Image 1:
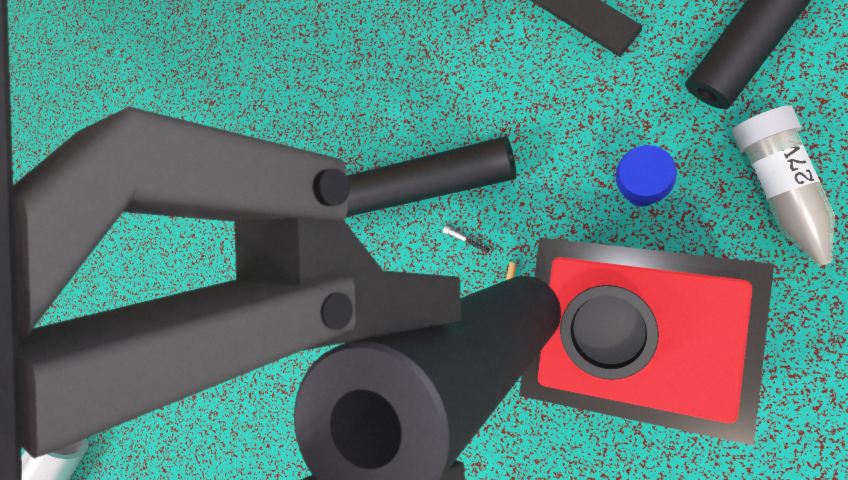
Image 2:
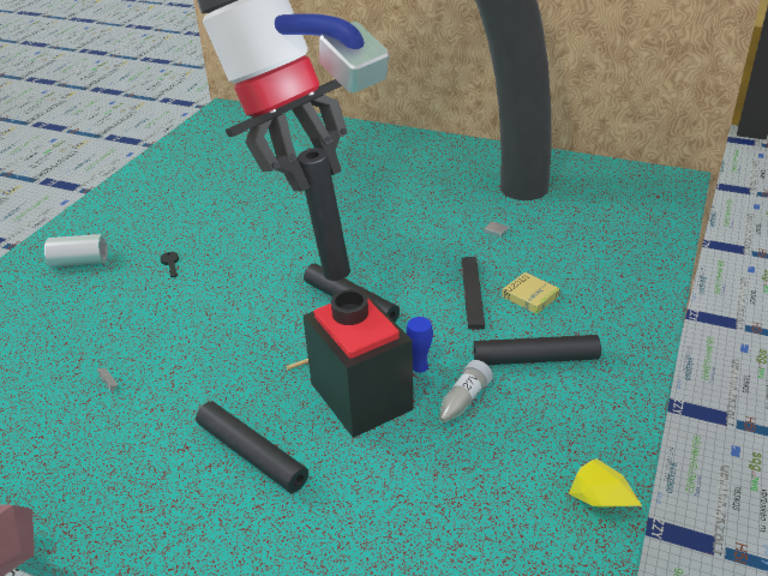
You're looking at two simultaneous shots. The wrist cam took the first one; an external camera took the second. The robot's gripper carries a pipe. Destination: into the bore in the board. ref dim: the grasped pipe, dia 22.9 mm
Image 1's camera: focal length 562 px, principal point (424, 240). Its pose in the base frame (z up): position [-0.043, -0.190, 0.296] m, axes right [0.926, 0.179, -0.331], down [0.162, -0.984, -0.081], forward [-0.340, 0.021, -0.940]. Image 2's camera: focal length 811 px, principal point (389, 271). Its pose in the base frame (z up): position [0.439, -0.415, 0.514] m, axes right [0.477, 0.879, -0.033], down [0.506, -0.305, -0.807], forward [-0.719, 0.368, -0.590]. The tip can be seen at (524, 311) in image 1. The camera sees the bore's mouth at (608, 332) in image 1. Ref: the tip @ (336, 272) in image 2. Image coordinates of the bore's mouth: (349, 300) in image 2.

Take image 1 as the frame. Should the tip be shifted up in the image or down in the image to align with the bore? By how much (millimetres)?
Down, 7 mm
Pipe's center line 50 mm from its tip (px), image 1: (485, 340)
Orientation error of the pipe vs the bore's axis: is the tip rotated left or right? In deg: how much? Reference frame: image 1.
Right, 1°
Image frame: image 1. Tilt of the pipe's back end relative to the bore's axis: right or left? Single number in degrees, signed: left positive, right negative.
1
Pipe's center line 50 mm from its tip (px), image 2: (326, 223)
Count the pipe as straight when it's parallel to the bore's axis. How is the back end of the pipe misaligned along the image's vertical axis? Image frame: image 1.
Tilted down
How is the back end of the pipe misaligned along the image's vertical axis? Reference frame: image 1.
Tilted down
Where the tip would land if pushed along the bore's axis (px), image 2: (337, 283)
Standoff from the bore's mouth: 12 mm
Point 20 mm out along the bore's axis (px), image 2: (347, 281)
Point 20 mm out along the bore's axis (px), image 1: (606, 337)
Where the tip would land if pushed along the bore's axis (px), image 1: (530, 309)
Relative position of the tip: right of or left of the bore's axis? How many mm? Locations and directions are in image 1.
Left, 25 mm
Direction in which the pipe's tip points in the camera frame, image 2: [0.12, 0.78, 0.62]
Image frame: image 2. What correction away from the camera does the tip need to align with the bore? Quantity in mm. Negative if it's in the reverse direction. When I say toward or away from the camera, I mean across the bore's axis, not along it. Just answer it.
-25
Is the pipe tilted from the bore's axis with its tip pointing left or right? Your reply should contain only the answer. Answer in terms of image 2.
Right
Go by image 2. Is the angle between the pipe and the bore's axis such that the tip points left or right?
Right
